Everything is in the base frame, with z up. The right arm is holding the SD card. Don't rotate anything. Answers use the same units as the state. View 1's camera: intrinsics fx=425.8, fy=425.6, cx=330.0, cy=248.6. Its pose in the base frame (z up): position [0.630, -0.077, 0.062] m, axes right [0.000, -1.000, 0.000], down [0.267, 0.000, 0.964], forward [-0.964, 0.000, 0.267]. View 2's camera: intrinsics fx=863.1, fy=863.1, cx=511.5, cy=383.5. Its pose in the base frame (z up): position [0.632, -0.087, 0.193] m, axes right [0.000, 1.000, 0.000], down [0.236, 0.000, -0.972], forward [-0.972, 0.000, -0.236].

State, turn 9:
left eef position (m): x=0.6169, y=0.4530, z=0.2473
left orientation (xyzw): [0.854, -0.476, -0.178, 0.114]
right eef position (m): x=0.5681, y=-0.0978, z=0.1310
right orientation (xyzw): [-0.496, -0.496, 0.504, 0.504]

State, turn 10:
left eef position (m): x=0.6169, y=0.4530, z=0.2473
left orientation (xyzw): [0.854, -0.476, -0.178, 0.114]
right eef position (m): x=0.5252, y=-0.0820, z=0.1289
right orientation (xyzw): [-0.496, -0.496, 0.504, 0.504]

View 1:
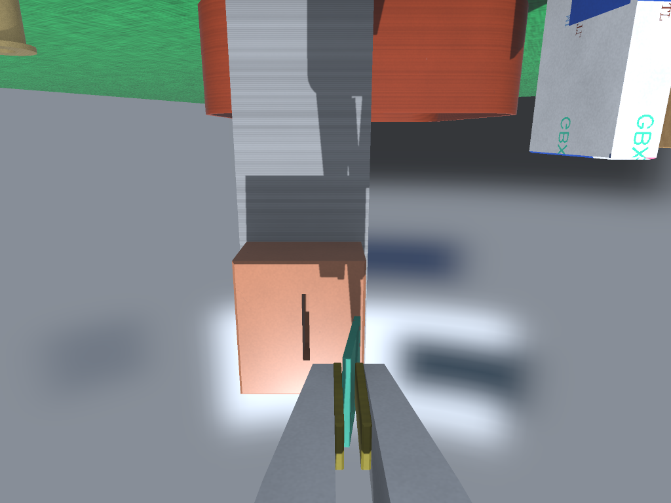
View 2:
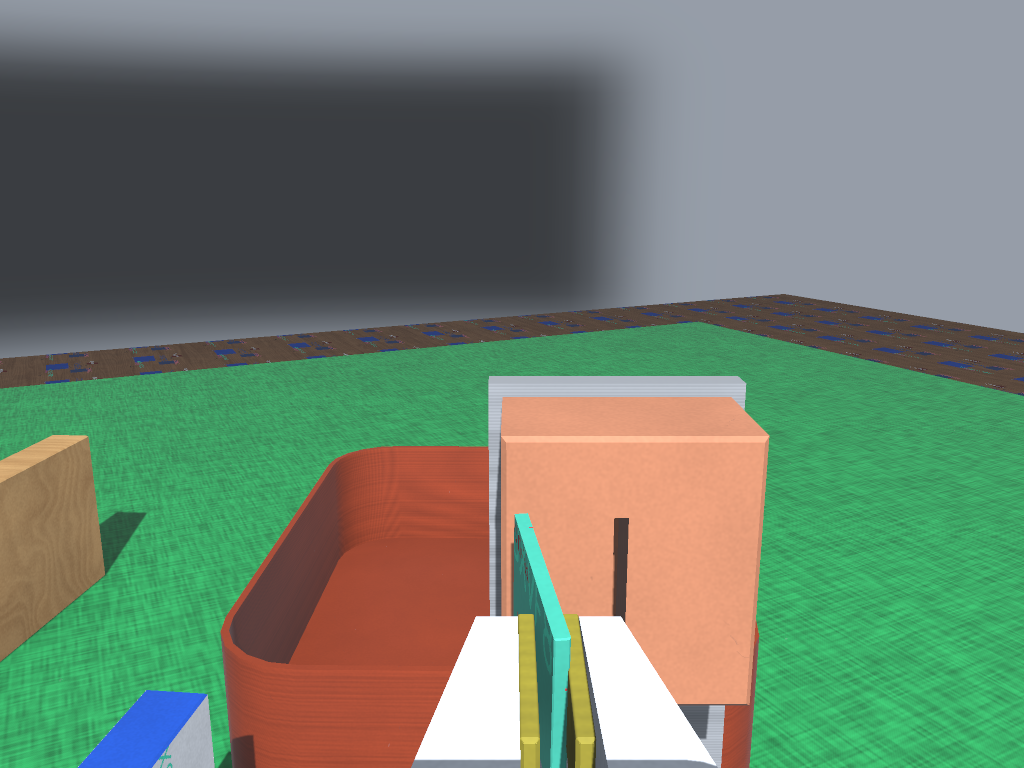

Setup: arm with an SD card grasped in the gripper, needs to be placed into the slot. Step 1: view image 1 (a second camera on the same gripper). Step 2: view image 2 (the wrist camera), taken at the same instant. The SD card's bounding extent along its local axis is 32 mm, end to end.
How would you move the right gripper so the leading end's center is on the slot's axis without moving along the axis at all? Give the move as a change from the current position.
x=0.0000, y=0.0167, z=-0.0047
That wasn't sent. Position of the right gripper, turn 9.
x=0.5681, y=-0.0978, z=0.1310
